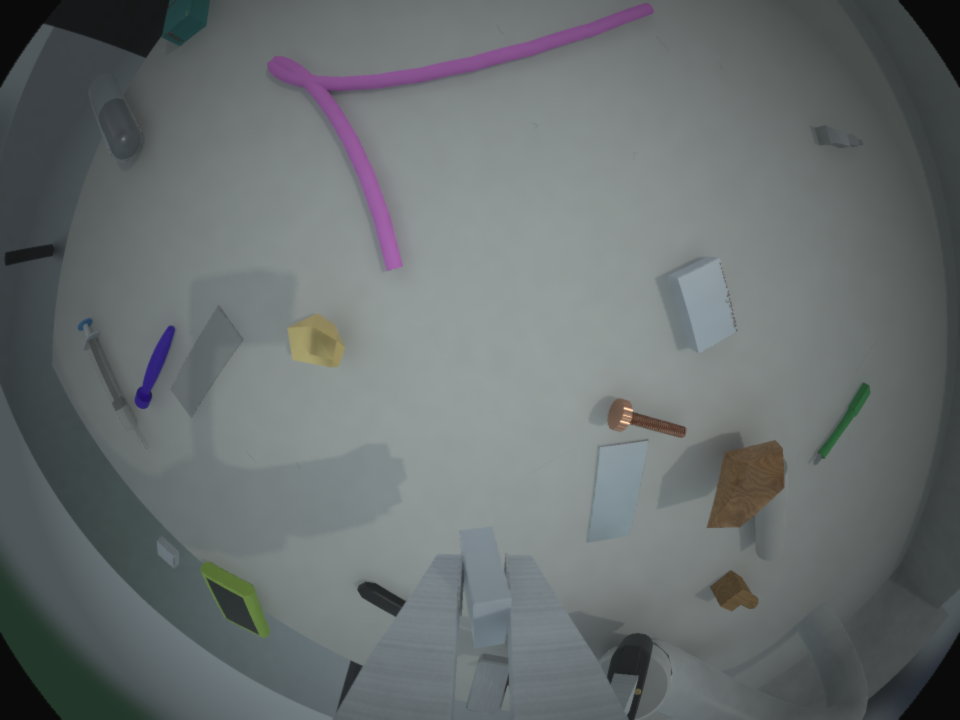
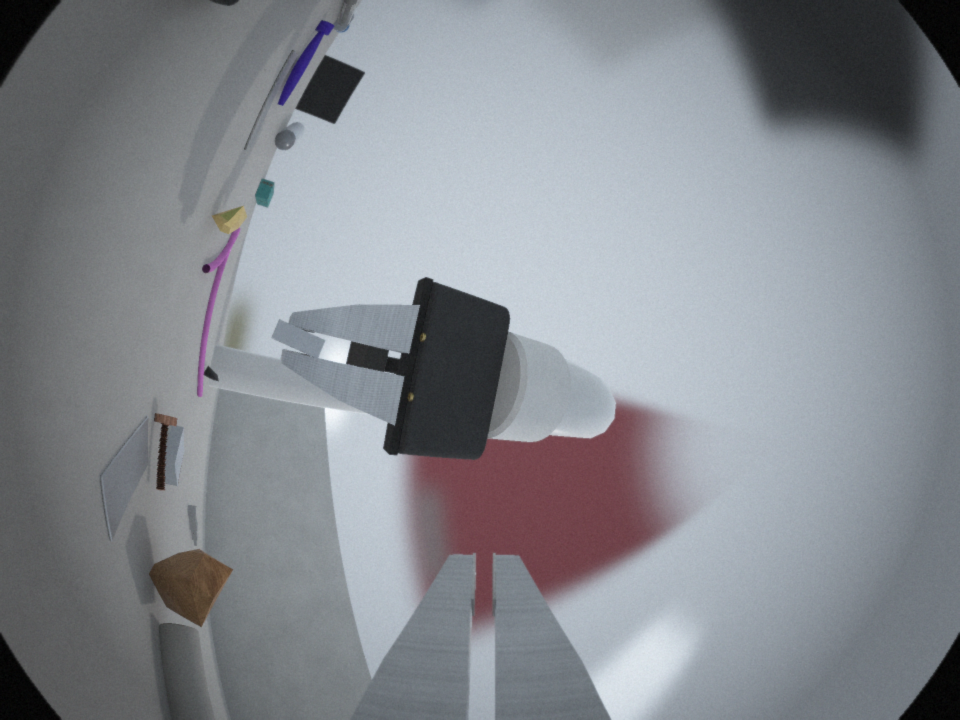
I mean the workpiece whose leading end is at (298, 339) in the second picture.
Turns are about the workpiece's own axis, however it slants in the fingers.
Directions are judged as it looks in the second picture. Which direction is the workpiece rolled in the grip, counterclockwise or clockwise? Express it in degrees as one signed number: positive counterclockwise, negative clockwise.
-11
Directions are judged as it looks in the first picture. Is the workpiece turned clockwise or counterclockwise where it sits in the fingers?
Counterclockwise
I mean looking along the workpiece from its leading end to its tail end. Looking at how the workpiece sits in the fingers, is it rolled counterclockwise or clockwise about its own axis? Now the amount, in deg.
Clockwise, 11°
